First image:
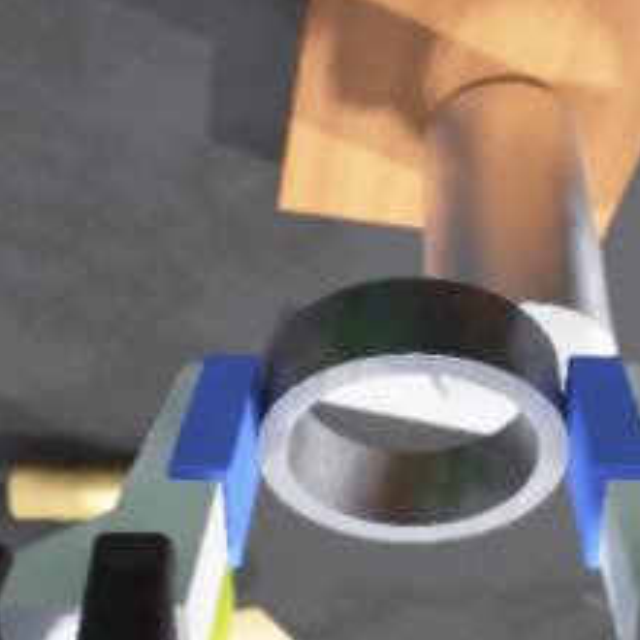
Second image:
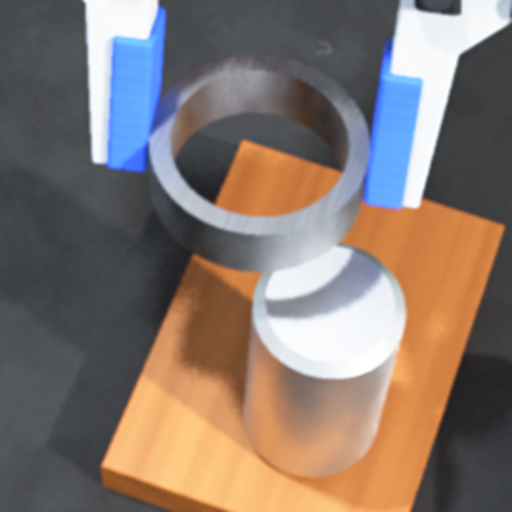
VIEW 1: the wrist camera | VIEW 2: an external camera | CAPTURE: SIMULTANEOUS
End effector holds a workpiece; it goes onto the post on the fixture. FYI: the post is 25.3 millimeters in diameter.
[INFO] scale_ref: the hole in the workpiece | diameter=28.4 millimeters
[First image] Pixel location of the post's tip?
(522, 377)
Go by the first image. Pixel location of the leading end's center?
(412, 380)
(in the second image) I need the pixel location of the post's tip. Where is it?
(330, 302)
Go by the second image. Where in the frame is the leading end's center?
(256, 182)
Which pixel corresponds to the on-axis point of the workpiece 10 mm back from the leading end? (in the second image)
(259, 146)
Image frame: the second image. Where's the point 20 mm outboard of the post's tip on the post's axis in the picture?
(340, 243)
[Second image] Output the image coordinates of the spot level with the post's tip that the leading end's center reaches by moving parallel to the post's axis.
(254, 215)
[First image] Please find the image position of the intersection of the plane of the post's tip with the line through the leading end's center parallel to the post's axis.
(411, 309)
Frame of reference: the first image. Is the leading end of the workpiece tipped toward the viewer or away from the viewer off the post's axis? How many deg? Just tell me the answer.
3.5° away
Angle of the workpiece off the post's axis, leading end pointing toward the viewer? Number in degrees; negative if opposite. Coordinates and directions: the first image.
-3.5
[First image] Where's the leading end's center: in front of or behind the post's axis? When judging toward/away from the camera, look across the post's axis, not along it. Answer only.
In front
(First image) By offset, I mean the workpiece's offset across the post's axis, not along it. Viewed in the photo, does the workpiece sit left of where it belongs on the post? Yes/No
Yes
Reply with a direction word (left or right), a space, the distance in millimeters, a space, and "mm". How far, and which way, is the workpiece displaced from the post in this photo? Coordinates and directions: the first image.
left 14 mm
